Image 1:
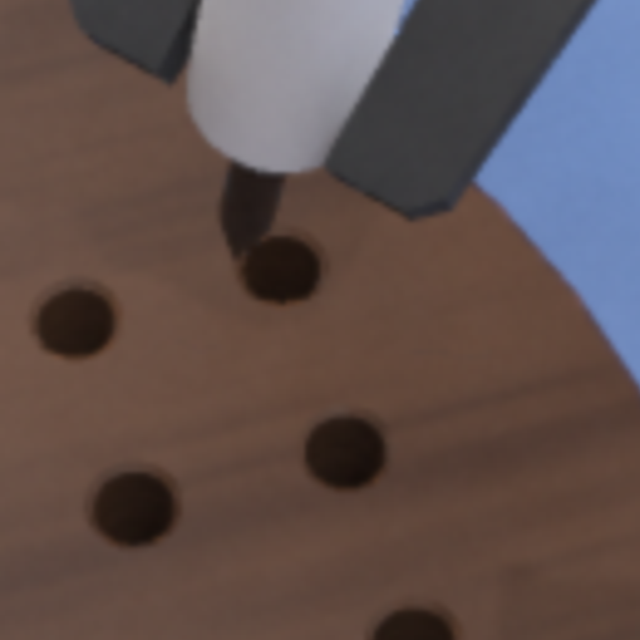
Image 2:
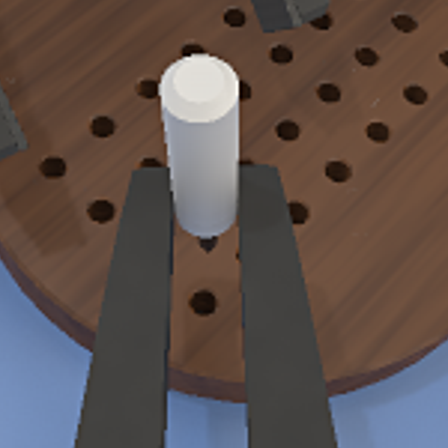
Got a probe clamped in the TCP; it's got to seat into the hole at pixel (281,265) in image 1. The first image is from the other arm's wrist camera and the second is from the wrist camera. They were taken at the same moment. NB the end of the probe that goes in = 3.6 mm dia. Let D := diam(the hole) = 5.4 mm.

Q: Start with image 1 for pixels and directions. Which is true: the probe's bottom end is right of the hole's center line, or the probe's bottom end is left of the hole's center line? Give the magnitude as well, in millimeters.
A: left, 3.0 mm

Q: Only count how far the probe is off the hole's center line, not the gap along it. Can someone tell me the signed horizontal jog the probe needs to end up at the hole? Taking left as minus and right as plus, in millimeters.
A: +3.0 mm

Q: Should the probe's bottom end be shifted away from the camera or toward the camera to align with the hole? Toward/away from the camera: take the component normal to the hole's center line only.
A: away

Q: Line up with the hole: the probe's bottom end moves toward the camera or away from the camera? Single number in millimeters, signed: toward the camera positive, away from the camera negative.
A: -5.4
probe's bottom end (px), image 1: (235, 256)
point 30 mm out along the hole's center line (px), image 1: (286, 11)
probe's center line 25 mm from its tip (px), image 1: (289, 46)
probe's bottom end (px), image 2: (208, 252)
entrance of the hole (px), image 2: (203, 301)
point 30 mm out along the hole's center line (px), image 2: (220, 238)
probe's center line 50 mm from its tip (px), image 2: (201, 122)
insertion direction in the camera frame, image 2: [-0.10, 0.44, 0.89]
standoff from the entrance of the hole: 10.5 mm
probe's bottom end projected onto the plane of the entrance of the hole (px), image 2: (203, 273)
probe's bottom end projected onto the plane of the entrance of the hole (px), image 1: (236, 335)
